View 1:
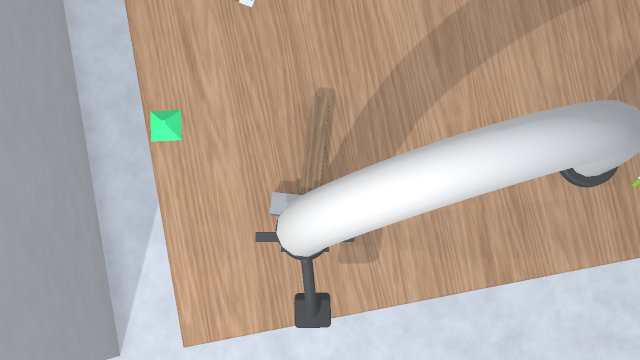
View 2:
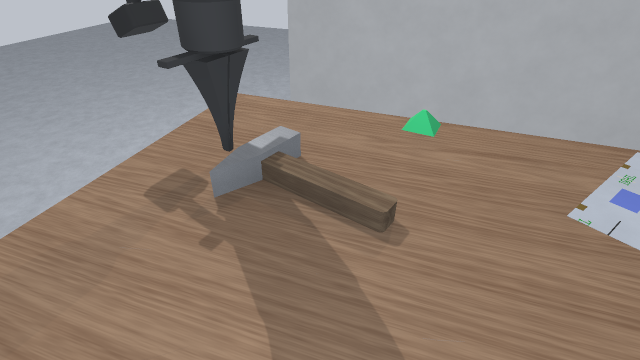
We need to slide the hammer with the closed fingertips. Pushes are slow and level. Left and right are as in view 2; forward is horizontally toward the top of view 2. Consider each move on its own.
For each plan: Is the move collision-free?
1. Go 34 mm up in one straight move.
Yes
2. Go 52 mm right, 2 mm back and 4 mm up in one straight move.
No
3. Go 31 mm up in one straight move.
Yes
